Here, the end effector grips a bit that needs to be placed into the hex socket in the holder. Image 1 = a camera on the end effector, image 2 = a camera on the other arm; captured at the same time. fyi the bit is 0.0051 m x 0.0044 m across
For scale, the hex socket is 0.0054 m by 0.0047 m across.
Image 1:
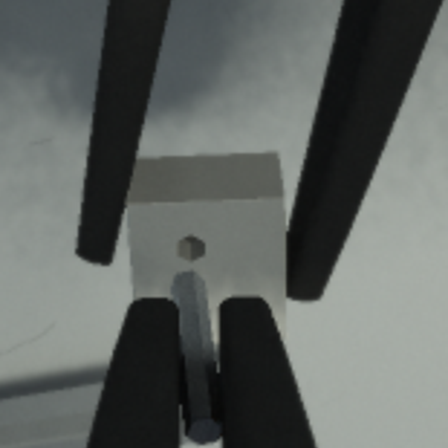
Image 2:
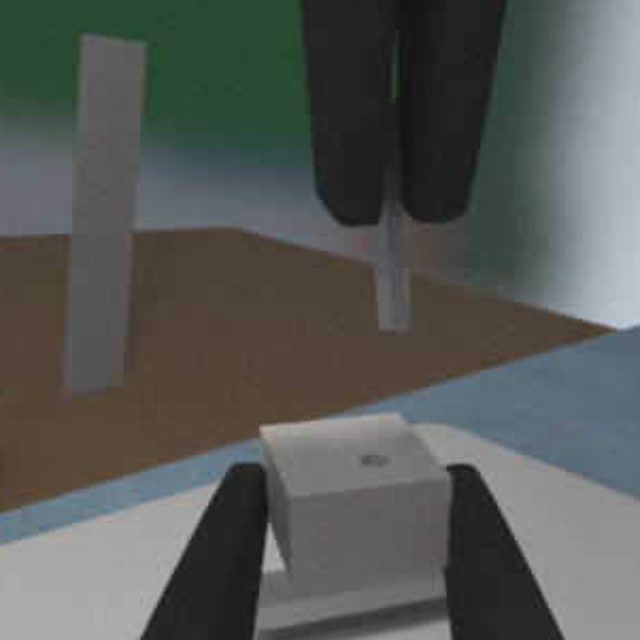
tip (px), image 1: [187, 283]
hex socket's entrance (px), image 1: [190, 248]
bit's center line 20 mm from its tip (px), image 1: [197, 369]
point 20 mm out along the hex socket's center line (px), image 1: [191, 319]
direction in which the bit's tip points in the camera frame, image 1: [-0.06, -0.44, 0.89]
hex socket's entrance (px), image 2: [374, 460]
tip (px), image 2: [394, 326]
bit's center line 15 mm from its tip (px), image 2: [388, 225]
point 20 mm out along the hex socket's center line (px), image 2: [373, 344]
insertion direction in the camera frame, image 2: [0.01, 0.96, 0.29]
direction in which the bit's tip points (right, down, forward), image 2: [0.07, 0.95, 0.30]
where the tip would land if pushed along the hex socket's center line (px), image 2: [394, 488]
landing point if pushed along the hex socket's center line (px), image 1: [186, 192]

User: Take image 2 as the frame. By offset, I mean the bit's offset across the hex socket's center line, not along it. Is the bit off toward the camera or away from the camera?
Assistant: toward the camera

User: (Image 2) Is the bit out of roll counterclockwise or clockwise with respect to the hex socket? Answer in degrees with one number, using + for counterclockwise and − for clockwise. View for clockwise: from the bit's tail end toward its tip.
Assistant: -21

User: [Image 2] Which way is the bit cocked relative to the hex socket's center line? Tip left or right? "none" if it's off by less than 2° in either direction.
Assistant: right

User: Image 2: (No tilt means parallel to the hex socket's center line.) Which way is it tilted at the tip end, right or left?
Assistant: right

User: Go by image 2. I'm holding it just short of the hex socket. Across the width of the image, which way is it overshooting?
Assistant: To the right.

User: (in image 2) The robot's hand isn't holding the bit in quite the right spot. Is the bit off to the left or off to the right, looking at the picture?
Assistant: It's off to the right.

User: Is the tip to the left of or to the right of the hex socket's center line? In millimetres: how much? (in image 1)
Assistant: 0.6 mm left

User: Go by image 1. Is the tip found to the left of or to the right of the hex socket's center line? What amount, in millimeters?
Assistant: 0.6 mm left
